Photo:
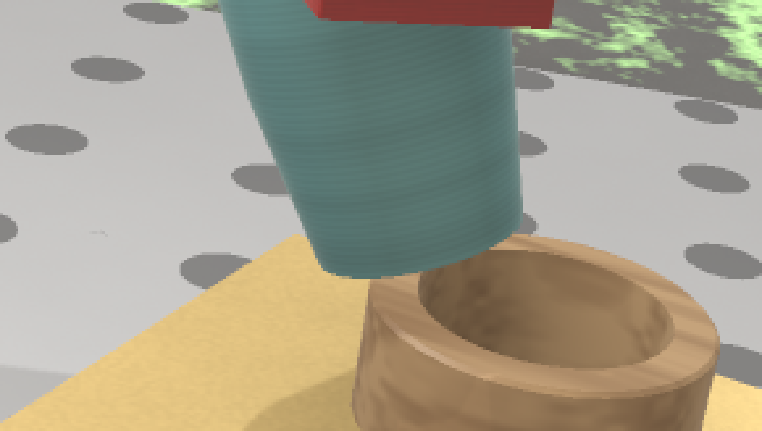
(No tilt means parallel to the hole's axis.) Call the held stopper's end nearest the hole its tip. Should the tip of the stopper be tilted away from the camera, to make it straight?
Yes
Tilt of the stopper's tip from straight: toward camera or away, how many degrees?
Toward, 3°
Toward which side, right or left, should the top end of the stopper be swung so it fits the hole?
right
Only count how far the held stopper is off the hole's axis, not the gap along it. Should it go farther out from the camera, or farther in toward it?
Farther out from the camera, 5.7 mm.
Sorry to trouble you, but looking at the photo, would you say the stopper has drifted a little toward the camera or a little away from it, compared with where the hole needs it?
toward
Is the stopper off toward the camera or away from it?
toward
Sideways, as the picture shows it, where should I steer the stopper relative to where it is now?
Further right
